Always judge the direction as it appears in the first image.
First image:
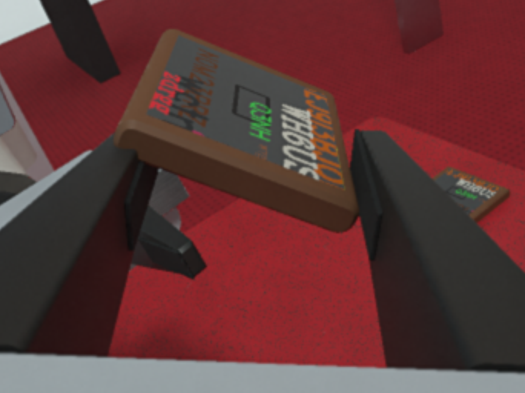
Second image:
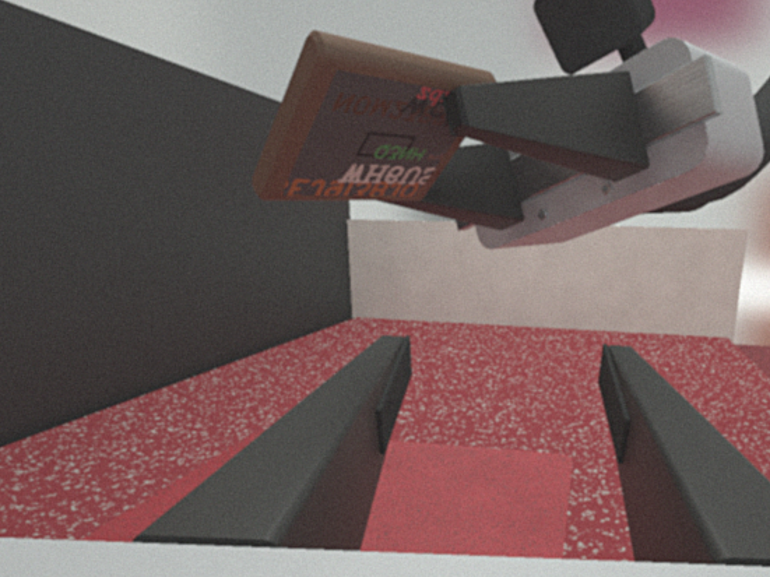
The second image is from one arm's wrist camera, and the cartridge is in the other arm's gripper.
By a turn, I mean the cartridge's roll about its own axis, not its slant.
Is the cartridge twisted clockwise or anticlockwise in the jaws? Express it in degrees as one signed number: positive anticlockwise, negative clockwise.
-21
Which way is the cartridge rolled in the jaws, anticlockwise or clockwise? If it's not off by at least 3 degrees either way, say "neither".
clockwise
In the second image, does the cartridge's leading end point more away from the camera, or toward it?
toward
